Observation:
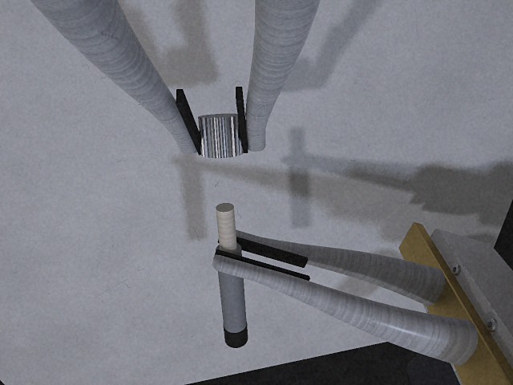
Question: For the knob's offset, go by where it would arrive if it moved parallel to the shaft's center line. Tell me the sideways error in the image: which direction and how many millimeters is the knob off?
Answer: Right, 0.8 mm
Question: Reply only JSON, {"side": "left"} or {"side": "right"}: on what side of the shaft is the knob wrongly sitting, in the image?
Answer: {"side": "right"}
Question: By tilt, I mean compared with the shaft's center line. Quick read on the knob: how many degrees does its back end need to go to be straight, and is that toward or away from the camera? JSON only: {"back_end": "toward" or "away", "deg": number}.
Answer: {"back_end": "toward", "deg": 11}
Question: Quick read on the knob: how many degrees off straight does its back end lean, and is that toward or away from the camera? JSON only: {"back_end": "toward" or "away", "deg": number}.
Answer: {"back_end": "away", "deg": 11}
